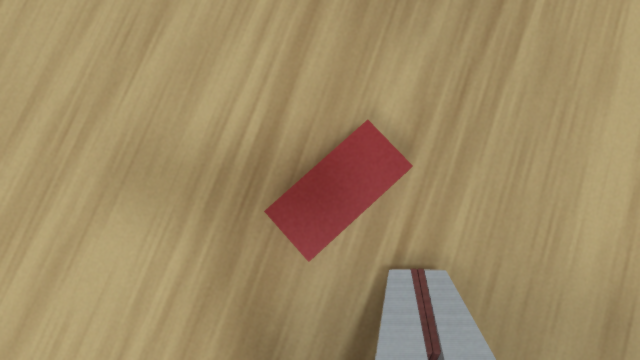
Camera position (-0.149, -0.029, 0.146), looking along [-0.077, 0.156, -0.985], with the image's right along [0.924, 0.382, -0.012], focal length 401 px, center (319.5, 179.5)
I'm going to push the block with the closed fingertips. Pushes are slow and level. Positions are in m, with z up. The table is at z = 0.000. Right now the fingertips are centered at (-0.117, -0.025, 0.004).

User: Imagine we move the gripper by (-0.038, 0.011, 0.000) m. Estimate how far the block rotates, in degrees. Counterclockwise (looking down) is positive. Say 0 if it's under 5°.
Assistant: -38

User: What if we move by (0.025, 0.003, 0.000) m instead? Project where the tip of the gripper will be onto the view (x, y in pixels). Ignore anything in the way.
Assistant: (488, 295)
